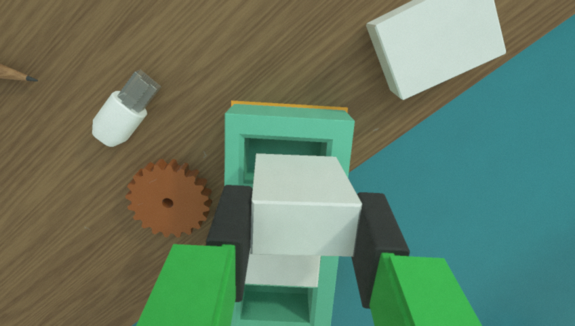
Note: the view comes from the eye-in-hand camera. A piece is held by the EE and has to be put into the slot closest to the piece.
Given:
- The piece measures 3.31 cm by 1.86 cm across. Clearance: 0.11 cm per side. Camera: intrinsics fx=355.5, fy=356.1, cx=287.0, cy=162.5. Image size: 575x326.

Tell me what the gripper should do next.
Swing the piece's tail end 3° to the left and 2° nearer to the camera, pivoting on its leading end. Shift the piece 4 mm to the left and 4 mm nearer to the camera. Then guide it straight in.
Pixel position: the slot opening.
(284, 164)
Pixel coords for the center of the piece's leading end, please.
(294, 175)
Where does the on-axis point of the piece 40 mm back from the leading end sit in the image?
(303, 223)
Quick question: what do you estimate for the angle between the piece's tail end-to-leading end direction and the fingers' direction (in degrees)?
7°
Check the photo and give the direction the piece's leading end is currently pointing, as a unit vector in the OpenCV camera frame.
[-0.05, -0.34, 0.94]
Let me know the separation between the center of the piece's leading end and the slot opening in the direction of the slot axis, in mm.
3 mm
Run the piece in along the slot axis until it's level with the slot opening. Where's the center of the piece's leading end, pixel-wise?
(294, 173)
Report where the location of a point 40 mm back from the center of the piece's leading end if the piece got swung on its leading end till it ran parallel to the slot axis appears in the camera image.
(297, 218)
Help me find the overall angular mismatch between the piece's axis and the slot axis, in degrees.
4°
